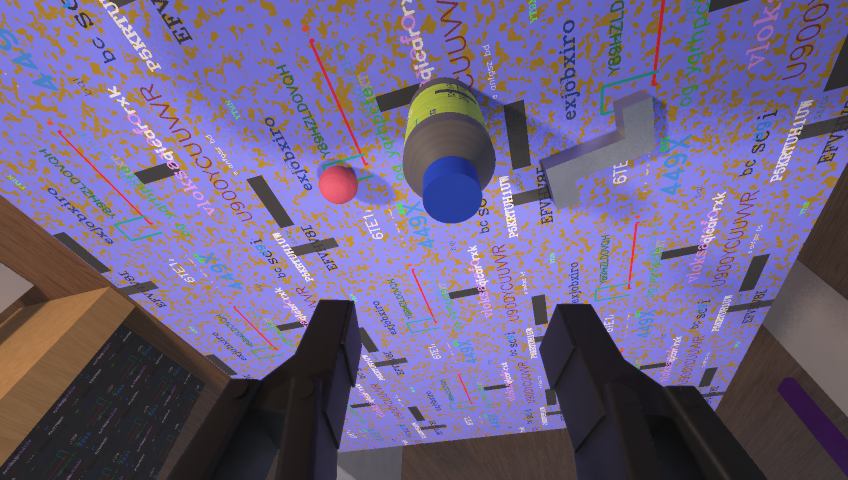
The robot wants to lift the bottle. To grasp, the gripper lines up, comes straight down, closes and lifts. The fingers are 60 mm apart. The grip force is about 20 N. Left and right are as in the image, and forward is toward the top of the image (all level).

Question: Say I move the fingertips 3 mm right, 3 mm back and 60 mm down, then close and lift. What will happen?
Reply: The fingers miss it, and close on air.

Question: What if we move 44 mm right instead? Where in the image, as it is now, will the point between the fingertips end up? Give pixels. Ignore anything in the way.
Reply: (592, 326)

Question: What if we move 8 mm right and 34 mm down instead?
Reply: (468, 255)
